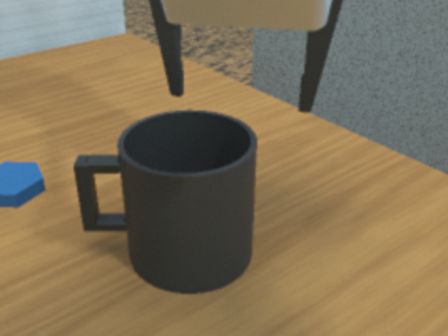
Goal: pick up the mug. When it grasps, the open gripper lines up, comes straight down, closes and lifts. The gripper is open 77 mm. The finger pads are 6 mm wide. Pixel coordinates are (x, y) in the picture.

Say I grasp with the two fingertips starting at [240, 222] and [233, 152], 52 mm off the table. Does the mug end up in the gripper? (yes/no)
no
